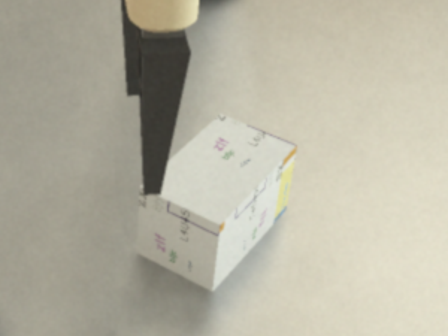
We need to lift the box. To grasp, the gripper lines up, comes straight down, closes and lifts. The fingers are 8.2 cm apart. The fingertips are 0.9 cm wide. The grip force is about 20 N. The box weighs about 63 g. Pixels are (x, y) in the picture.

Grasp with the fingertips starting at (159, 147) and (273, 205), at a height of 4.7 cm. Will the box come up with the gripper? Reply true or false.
true
